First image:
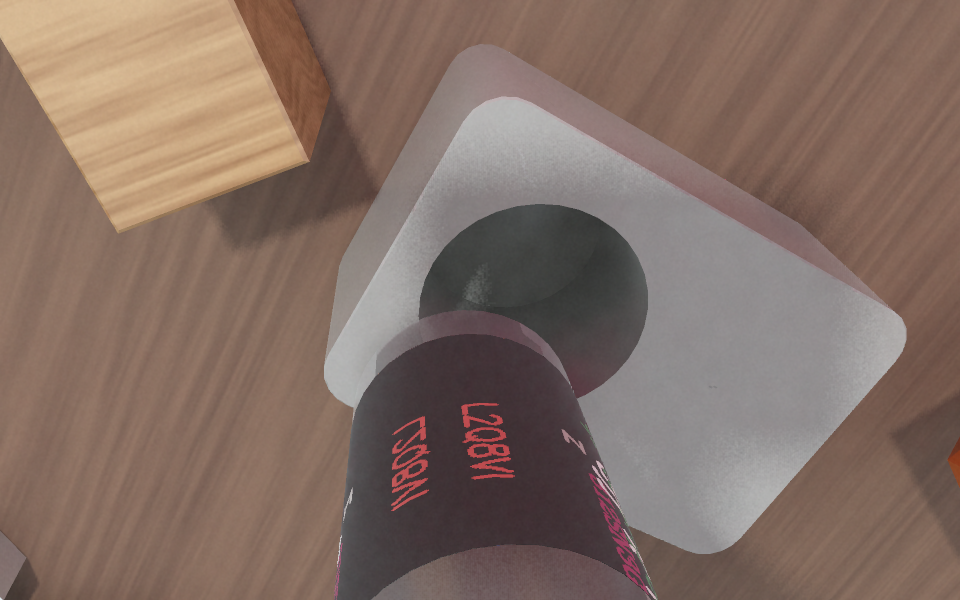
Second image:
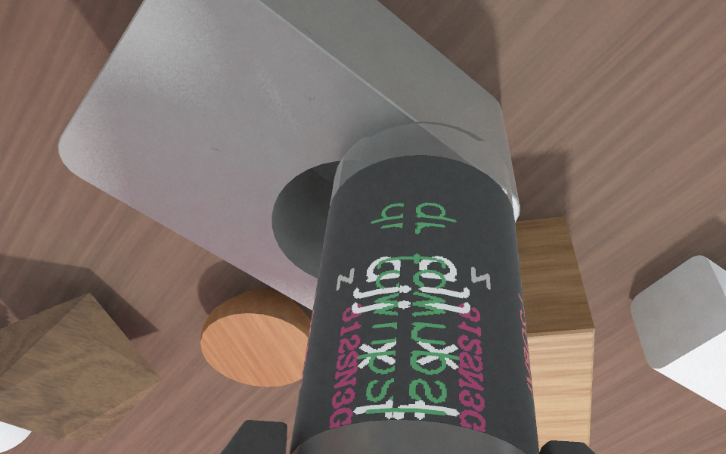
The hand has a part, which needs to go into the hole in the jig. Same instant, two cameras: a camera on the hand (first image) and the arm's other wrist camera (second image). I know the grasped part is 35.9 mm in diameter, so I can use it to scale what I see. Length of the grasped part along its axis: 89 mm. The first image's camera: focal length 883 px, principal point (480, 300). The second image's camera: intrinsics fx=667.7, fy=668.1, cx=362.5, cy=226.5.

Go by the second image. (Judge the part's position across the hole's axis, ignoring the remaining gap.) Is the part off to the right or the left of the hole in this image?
The right
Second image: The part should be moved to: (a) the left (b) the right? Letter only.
a
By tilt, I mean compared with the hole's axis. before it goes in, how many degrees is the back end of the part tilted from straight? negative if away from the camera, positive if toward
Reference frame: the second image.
-6°
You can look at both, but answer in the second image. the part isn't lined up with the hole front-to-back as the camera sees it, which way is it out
forward, toward the camera
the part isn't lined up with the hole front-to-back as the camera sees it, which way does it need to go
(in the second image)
back, away from the camera
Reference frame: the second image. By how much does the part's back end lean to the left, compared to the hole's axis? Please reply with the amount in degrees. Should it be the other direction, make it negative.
1
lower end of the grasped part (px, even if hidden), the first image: (463, 405)
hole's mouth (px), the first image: (534, 312)
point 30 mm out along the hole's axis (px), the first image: (564, 418)
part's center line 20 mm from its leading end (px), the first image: (472, 470)
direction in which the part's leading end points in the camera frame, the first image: [-0.09, -0.36, 0.93]
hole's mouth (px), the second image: (354, 228)
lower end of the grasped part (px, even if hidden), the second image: (421, 185)
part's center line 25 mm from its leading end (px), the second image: (418, 279)
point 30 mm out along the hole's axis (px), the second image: (343, 332)
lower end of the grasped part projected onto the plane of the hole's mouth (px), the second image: (421, 180)
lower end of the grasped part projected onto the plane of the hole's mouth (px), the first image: (462, 399)
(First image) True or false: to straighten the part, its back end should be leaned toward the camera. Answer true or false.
false
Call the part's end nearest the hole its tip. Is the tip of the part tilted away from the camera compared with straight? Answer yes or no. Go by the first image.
yes
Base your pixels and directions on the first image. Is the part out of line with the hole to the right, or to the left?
left
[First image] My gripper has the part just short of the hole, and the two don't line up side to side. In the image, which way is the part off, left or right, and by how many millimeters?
Left, 14.3 mm
